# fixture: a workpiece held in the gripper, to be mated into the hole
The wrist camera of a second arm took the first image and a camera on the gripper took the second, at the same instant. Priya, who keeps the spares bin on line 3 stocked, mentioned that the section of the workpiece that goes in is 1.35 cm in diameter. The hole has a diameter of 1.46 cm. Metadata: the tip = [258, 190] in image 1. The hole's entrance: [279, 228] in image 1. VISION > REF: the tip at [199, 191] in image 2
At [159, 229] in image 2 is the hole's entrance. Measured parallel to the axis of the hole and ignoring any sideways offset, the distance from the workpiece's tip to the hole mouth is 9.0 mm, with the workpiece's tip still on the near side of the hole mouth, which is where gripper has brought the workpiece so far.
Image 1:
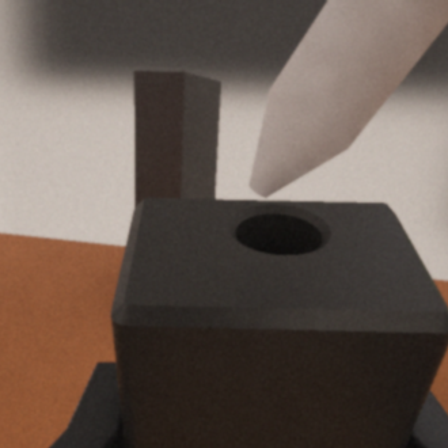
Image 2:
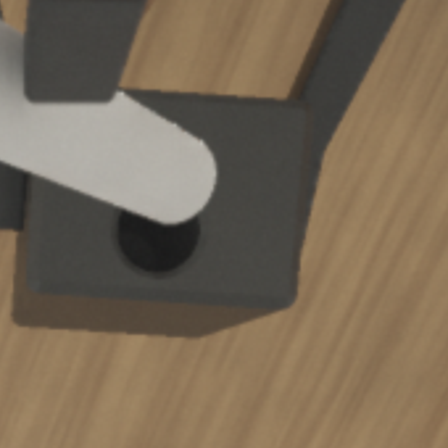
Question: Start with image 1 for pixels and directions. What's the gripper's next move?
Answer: Tilt the workpiece's back end 30° left and 7° closer to the camera, pivoting on its tip. Move the workpiece 4.0 mm right and 5.6 mm farther from the camera. Then push it straight in.
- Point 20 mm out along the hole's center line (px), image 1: [295, 105]
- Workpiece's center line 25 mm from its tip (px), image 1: [374, 29]
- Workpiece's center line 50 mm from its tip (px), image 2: [69, 127]
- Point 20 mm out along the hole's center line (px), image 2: [180, 208]
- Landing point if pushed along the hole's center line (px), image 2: [189, 201]
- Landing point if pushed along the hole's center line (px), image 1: [252, 243]

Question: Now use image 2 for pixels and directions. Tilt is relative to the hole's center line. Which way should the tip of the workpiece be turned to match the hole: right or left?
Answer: Left

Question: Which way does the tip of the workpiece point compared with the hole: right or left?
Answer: Right

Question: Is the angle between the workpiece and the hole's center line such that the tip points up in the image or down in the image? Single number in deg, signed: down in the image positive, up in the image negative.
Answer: 0
